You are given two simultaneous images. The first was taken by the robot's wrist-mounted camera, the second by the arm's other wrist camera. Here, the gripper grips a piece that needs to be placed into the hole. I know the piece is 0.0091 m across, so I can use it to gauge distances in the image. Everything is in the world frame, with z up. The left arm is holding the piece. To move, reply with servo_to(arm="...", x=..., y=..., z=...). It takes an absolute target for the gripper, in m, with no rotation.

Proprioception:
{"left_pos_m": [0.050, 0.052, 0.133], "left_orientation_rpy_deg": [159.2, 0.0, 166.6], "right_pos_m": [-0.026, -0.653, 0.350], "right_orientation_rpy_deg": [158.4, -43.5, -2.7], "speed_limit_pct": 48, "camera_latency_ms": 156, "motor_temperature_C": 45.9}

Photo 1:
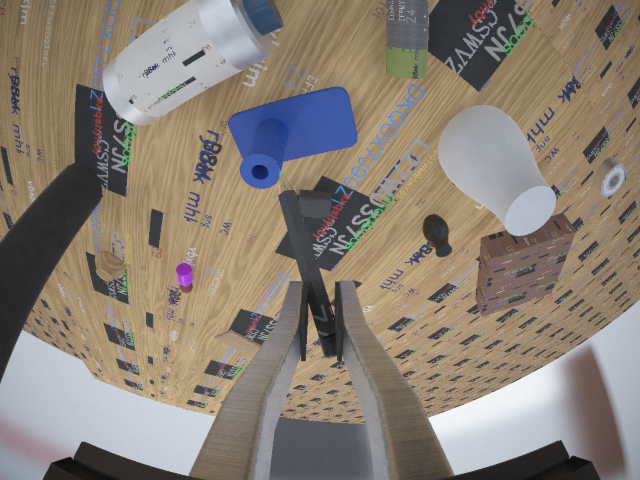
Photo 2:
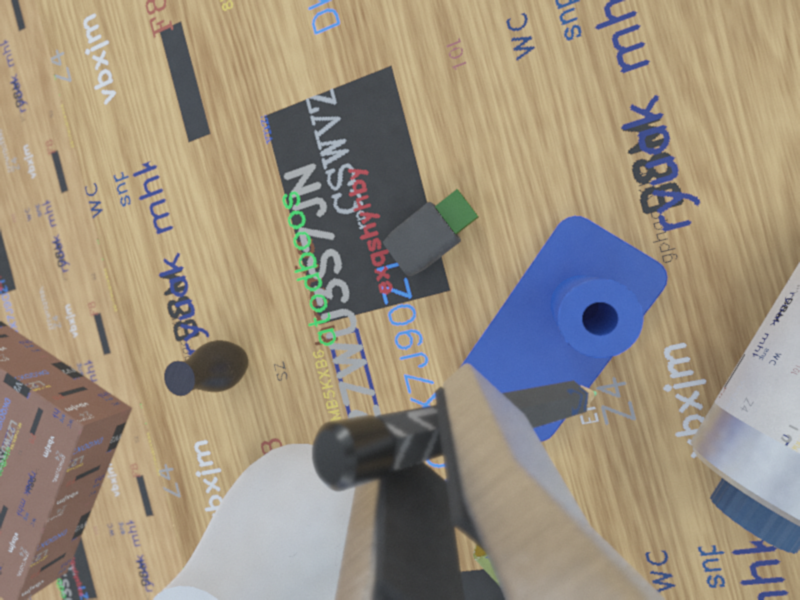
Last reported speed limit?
48%
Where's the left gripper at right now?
[0.050, 0.052, 0.133]
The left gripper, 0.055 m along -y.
servo_to(arm="left", x=0.050, y=-0.003, z=0.133)
